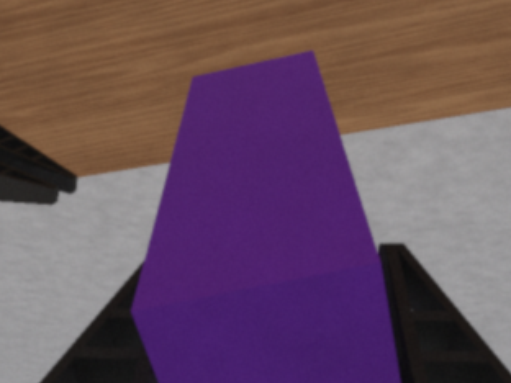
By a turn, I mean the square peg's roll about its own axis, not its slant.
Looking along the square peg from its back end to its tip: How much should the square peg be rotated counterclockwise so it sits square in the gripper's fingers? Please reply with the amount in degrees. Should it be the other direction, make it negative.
-12
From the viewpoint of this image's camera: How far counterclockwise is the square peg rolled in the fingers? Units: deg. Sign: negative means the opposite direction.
12
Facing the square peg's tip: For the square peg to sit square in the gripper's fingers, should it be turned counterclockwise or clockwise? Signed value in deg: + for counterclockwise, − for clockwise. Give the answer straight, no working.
12
